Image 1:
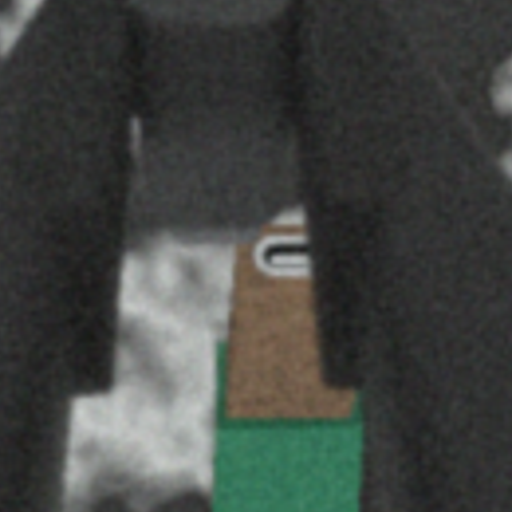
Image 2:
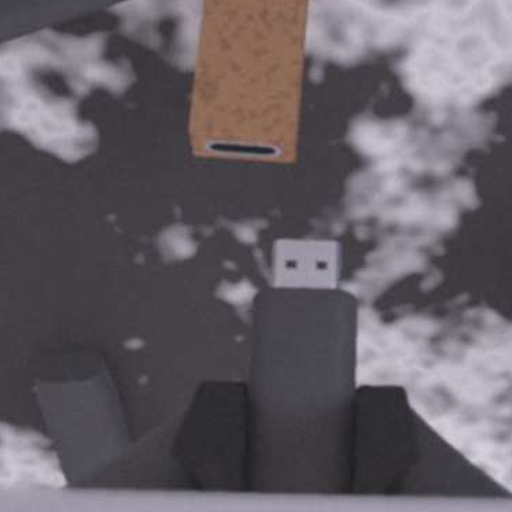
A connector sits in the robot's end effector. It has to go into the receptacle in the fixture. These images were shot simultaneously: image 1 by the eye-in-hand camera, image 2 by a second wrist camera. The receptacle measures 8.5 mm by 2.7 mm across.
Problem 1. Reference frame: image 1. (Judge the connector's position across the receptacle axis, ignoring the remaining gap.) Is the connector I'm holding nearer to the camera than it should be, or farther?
It's nearer than it should be.
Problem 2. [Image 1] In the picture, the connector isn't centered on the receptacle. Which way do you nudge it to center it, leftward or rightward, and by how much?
Rightward, 9 mm
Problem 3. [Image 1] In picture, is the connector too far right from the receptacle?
No
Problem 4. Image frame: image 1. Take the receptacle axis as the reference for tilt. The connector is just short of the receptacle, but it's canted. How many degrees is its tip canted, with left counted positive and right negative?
-2°
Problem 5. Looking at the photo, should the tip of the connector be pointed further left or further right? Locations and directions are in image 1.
It should be pointed further left.
